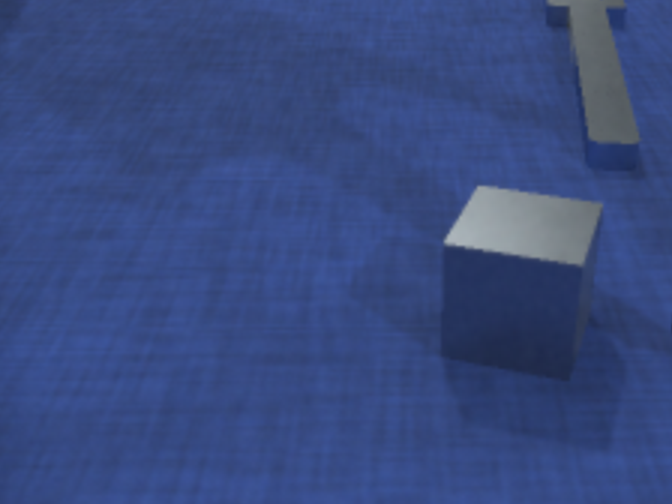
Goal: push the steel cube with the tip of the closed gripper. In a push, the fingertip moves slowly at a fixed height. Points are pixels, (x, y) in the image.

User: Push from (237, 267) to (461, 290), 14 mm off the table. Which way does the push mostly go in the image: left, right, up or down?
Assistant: right

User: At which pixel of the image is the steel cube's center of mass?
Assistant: (522, 280)

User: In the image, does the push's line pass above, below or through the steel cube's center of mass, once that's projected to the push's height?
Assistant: Below it

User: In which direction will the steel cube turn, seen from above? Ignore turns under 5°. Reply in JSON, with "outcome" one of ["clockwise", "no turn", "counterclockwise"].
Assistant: {"outcome": "counterclockwise"}
